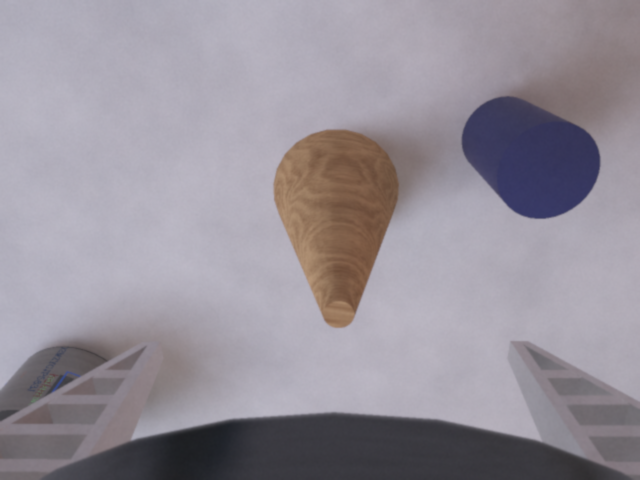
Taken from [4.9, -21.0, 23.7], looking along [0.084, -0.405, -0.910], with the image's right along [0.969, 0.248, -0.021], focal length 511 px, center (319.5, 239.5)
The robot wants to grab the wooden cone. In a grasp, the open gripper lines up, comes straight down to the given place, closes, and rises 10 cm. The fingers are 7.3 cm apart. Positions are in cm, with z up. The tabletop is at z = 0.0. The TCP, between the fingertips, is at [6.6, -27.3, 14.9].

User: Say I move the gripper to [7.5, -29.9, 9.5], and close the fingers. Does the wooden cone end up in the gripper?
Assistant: No.

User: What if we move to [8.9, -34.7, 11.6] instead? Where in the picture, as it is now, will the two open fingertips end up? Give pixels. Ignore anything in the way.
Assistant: [234, 478] and [454, 479]

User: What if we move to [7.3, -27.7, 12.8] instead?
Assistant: [214, 317] and [504, 317]

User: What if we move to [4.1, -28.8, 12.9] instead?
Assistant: [79, 327] and [366, 326]

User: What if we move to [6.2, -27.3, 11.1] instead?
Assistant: [187, 263] and [450, 262]

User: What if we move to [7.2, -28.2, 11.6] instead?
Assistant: [215, 305] and [479, 304]

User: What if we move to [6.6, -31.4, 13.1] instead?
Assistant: [164, 427] and [429, 428]
